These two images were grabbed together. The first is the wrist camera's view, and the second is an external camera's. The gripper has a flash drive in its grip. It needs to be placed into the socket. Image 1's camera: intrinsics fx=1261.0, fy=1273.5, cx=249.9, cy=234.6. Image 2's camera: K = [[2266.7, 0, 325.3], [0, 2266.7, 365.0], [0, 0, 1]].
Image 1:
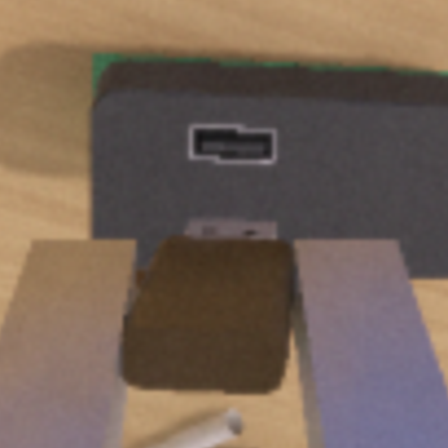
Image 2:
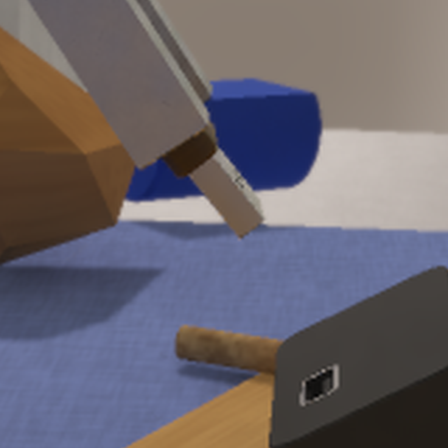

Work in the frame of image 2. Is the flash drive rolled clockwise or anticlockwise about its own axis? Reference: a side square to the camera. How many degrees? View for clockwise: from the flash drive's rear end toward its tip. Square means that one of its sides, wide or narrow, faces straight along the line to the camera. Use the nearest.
7° clockwise
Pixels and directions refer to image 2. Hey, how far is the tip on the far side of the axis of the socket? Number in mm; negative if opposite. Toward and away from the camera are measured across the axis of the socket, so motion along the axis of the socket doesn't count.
-0.4
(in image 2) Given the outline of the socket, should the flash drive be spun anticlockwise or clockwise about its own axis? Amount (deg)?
2° clockwise
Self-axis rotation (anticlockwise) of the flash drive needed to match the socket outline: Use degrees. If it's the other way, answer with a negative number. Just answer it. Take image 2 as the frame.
-2
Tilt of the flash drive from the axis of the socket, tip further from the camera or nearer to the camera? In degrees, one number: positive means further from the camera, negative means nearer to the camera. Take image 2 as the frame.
+4
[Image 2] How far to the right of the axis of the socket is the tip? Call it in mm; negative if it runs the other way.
+2.1
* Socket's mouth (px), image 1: [233, 144]
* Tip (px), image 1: [233, 235]
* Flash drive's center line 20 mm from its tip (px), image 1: [221, 284]
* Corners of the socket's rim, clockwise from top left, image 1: [193, 127], [275, 131], [273, 160], [192, 157]
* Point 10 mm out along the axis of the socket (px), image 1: [234, 172]
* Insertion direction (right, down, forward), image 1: [-0.02, -0.46, 0.89]
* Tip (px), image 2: [250, 220]
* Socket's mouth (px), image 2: [319, 385]
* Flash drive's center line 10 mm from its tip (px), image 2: [206, 165]
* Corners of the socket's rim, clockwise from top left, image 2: [304, 381], [334, 366], [335, 389], [303, 404]
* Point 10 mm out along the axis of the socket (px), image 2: [288, 324]
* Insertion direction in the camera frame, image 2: [0.45, 0.87, 0.23]
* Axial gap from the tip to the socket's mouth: 25.8 mm
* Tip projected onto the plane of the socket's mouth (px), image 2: [332, 379]
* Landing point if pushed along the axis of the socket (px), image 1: [232, 157]
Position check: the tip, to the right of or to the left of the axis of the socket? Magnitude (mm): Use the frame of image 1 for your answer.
0.3 mm left
